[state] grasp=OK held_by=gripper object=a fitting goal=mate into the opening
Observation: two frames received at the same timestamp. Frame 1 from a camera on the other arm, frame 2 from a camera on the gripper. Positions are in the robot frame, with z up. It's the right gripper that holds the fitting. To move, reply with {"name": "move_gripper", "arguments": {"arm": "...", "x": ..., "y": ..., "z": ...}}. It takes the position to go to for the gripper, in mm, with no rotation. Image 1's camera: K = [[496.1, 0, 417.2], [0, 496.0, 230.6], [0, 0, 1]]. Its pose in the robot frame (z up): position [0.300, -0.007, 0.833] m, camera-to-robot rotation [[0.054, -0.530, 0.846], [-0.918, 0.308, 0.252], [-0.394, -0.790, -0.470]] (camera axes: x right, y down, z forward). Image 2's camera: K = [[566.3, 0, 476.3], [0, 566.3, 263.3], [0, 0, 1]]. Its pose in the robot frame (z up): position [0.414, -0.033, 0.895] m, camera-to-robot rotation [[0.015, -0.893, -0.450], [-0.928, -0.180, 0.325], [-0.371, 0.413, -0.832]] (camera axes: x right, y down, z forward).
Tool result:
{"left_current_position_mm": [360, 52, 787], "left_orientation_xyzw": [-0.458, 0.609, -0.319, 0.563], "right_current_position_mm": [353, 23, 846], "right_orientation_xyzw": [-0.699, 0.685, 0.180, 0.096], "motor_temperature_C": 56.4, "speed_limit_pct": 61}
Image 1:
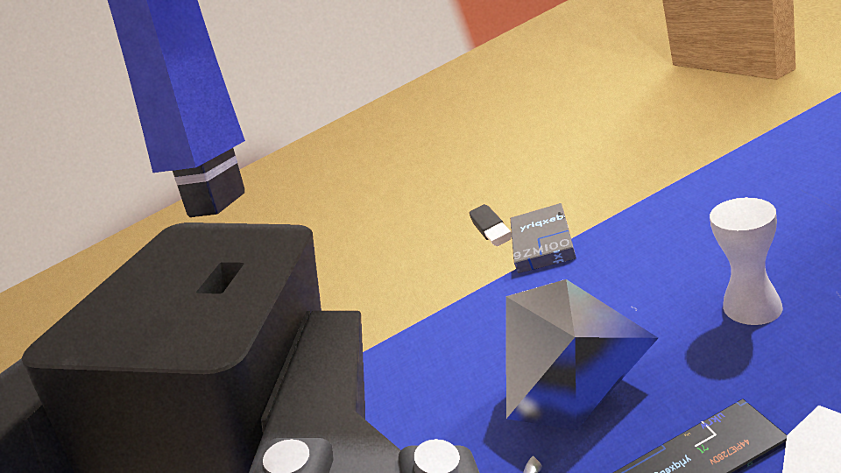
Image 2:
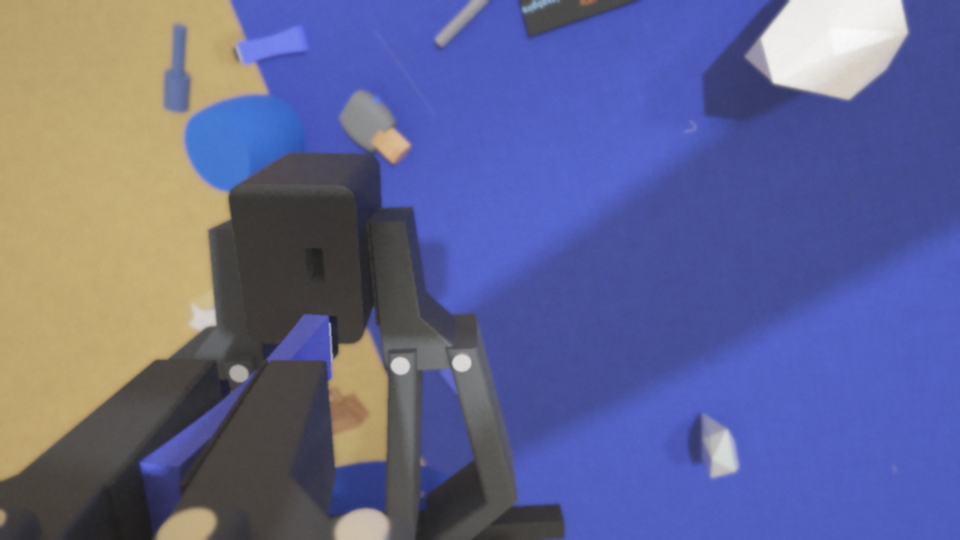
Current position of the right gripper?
[353, 23, 846]
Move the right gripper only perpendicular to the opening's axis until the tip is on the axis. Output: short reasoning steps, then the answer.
Now at [353, 23, 846]
Move by [8, 6, 2]
x: 353 + 8 = 361
y: 23 + 6 = 29
z: 846 + 2 = 848
Answer: {"name": "move_gripper", "arguments": {"arm": "right", "x": 361, "y": 29, "z": 848}}
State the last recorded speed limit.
61%
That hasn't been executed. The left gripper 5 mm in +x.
{"name": "move_gripper", "arguments": {"arm": "left", "x": 365, "y": 52, "z": 787}}
